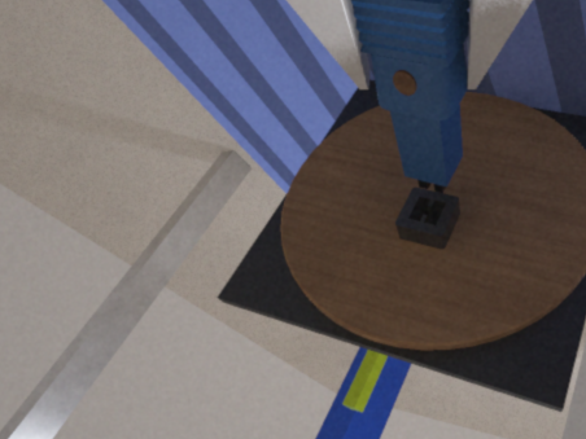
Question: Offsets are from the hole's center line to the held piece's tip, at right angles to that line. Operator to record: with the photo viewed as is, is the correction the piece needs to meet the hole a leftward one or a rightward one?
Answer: Leftward
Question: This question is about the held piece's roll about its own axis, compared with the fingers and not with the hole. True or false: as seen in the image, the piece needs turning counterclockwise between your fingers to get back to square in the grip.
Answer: True
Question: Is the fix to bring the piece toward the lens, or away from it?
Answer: Toward the lens, 8.1 mm.
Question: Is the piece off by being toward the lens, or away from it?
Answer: Away from the lens, 8.1 mm.
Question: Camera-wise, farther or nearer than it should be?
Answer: Farther
